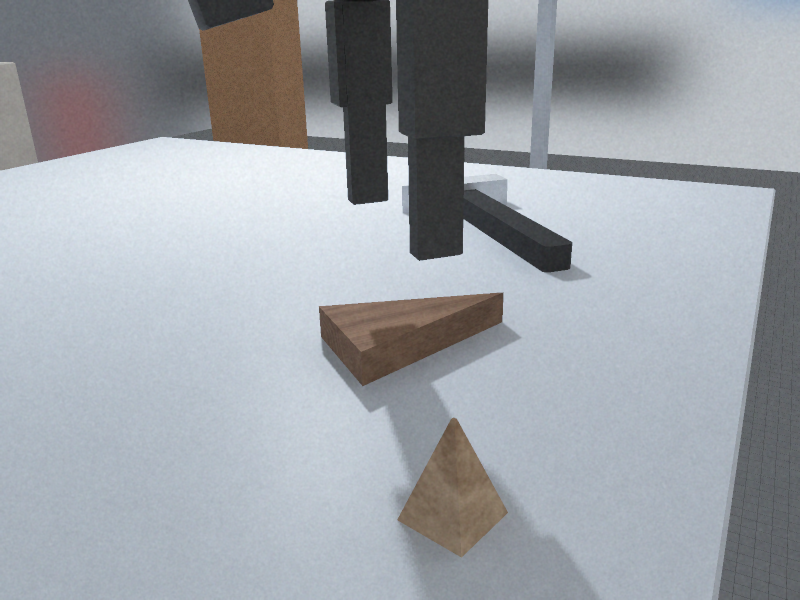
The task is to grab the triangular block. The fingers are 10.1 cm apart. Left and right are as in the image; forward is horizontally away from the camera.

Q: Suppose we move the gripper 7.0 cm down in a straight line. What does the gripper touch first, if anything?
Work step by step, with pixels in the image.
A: Path of the gripper's tip: (397, 224) to (400, 337)
Height above the table: 7.8 cm to 0.8 cm
Nothing is in the way.
Answer: Nothing
